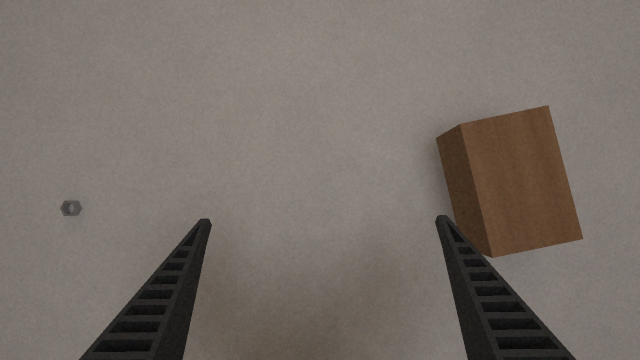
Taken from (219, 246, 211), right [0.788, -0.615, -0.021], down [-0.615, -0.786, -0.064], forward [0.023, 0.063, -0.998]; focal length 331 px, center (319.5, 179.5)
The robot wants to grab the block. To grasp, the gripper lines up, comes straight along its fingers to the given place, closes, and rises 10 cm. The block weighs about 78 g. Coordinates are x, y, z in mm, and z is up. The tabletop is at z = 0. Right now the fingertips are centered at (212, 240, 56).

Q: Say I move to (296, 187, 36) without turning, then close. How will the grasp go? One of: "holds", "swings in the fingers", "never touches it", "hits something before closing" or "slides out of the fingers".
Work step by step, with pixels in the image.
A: Open fingertips: (411, 200) and (615, 197)
Their height above the table: 36 mm
Way in: clear.
The fingers overlap it by 7 mm from their tips.
Width at the pads: 47 mm
Once gripped, the pads press on it about 10° from head-on.
Weight: about 78 g
Center of mass: (501, 182)
The pads can hold that.
Answer: holds
